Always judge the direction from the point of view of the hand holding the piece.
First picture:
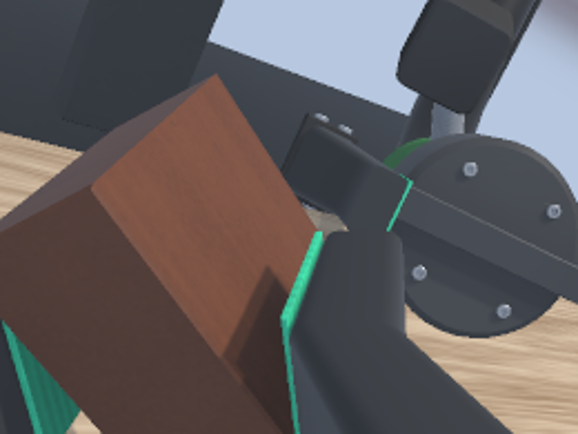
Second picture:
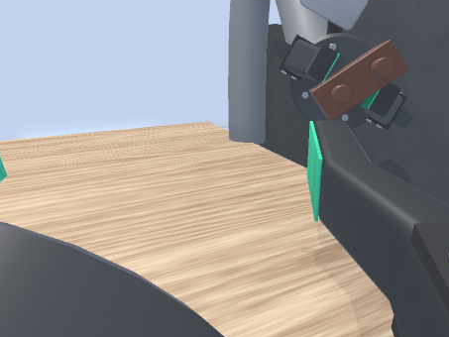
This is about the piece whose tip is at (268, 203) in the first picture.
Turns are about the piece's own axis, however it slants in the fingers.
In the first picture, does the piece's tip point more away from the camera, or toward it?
away

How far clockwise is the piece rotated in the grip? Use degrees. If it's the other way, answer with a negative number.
-27
